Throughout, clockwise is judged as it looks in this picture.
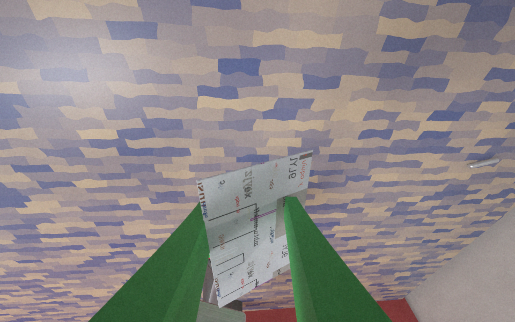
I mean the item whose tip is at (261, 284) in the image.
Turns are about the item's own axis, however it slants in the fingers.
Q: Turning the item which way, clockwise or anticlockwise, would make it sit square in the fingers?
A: Clockwise
